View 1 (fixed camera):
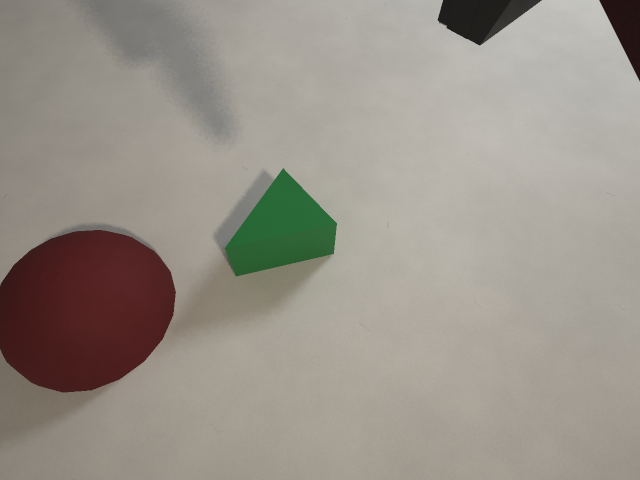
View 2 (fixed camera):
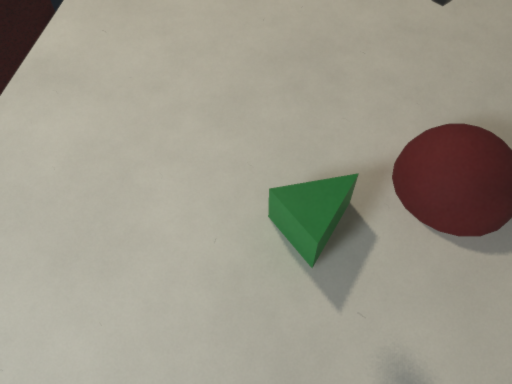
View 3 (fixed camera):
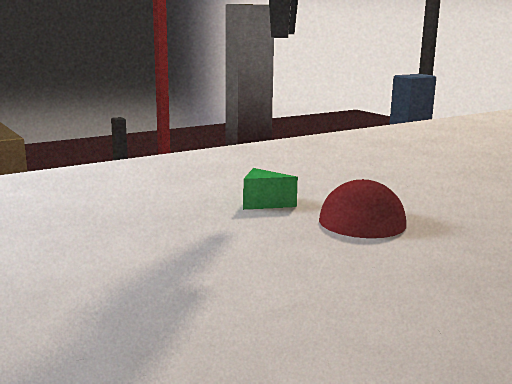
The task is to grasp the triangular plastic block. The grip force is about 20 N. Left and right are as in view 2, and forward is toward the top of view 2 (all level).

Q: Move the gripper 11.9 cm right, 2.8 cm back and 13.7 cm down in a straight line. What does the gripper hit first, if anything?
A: The dome
